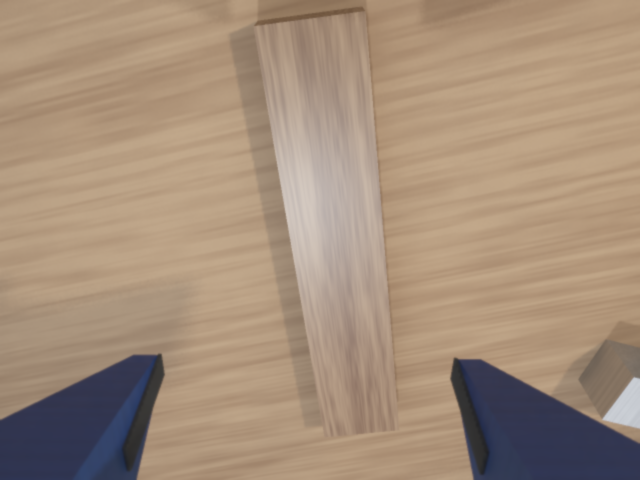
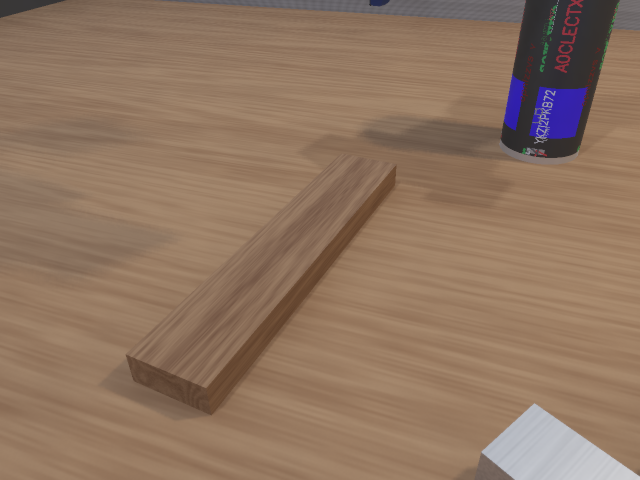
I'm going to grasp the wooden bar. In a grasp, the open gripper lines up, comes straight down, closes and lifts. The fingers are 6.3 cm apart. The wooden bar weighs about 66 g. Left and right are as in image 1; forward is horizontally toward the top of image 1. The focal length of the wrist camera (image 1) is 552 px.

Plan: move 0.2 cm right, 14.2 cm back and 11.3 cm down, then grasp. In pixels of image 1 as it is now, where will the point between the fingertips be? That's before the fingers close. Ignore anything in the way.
(316, 428)

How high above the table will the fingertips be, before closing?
0.6 cm

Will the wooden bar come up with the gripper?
No.

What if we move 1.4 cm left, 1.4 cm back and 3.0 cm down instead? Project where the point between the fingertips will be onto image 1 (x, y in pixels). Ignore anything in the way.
(261, 330)

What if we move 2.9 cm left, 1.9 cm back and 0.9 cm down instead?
(193, 402)

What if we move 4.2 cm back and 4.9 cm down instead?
(311, 364)
